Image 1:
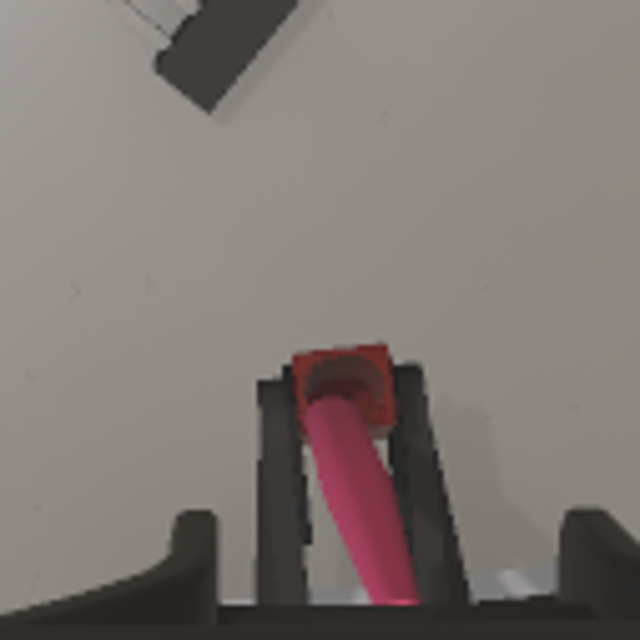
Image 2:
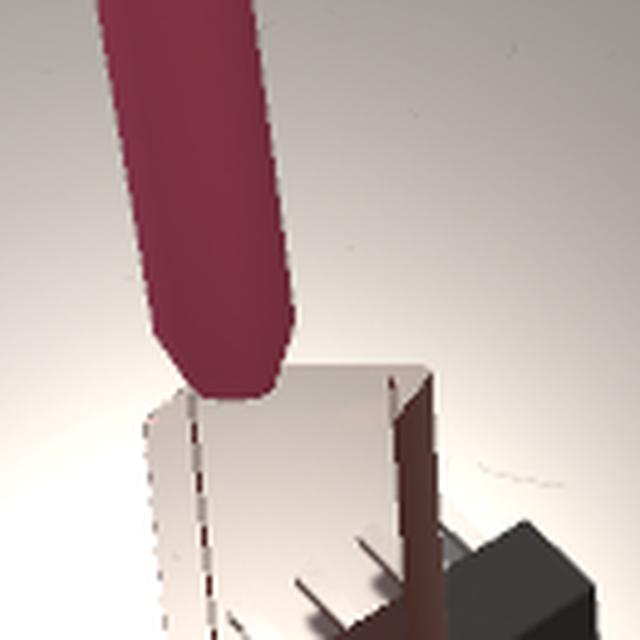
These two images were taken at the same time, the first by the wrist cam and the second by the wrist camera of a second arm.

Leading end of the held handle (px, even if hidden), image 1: (331, 414)
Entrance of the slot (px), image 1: (344, 388)
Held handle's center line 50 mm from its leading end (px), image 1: (353, 476)
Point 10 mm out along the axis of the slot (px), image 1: (345, 382)
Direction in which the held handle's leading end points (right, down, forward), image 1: [-0.01, -0.24, 0.97]
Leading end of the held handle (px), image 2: (234, 385)
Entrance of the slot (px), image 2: (293, 390)
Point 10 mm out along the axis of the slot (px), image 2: (280, 227)
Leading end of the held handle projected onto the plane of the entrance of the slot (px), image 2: (236, 407)
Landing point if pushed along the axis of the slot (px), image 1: (331, 415)
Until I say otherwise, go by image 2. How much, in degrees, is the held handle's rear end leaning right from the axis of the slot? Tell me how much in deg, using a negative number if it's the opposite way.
-2.9
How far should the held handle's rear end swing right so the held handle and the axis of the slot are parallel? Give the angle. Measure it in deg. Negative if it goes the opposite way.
2.9
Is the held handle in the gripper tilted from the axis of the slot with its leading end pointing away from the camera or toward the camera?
Away
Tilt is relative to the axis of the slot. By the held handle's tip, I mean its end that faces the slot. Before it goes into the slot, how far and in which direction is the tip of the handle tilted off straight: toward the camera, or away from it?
12.6° away from the camera
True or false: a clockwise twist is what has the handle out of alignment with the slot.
True
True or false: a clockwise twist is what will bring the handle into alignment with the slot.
False
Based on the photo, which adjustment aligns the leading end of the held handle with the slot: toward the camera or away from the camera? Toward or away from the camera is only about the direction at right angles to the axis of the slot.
Away
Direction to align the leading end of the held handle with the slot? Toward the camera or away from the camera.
Away
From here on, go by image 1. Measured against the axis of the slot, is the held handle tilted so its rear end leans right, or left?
Right
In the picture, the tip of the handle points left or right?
left
